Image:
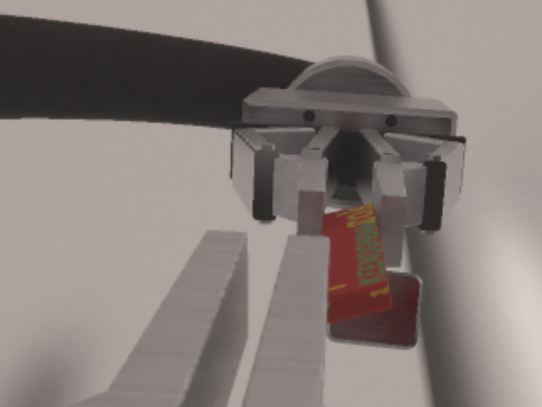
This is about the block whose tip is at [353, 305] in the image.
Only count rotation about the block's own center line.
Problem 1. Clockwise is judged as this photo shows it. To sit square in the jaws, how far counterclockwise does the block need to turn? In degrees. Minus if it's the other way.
-17.2
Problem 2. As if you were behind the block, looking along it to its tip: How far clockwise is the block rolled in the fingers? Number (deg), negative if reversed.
17.2
